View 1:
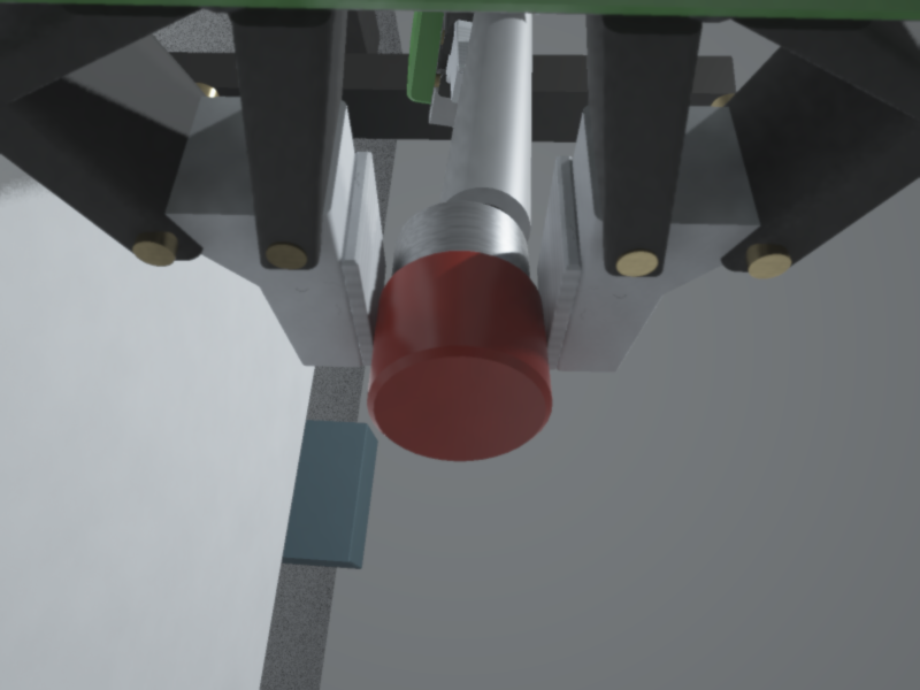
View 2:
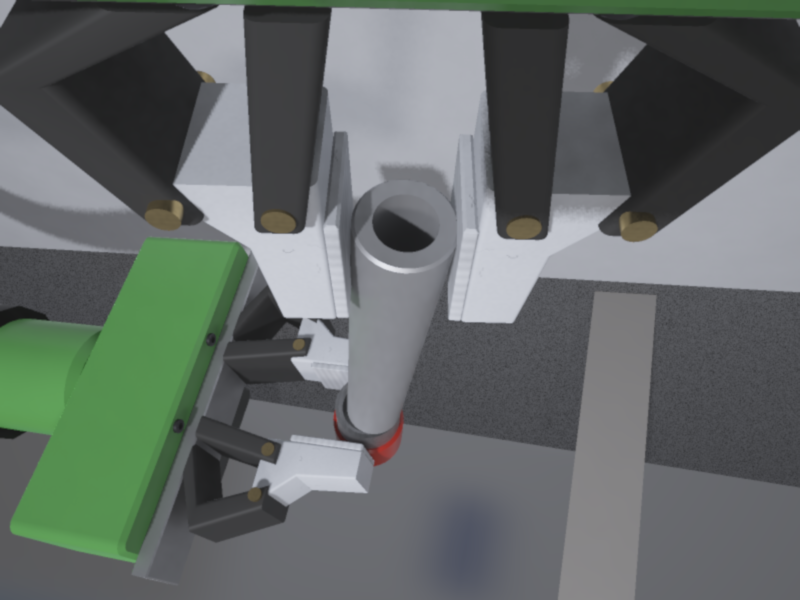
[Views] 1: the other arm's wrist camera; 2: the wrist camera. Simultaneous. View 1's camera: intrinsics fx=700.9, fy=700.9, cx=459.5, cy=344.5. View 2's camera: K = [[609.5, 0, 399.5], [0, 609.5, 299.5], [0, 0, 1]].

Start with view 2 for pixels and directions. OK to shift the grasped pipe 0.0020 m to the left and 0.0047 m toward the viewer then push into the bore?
Not yet. That move goes the wrong way. Tilt the grasped pipe's rear end 3° to the left and 5° away from the viewer, pivoting on its leading end. Move the grasped pipe 0.0020 m to the left and 0.0047 m away from the viewer. Then push it straight in.
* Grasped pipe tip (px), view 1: [483, 228]
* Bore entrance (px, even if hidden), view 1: [461, 255]
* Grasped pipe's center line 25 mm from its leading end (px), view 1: [489, 160]
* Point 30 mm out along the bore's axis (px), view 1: [461, 157]
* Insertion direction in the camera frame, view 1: [-0.01, 0.74, -0.68]
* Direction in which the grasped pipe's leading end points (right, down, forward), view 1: [-0.08, 0.69, -0.72]
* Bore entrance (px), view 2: [367, 405]
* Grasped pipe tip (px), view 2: [374, 407]
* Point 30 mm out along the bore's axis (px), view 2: [366, 371]
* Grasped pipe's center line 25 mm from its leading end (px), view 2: [377, 384]
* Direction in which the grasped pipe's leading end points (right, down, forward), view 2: [-0.08, 0.42, 0.91]
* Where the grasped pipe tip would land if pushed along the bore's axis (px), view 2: [374, 418]
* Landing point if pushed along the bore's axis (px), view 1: [484, 269]
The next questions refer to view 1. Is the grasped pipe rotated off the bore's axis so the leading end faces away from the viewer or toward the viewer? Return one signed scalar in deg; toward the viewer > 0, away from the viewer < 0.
+4
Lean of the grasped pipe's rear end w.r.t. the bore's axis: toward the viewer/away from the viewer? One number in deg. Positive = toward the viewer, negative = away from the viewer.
-4
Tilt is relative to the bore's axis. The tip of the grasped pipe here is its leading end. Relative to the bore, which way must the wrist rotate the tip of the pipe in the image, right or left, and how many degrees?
Right, 4 degrees
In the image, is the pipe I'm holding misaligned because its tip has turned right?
No
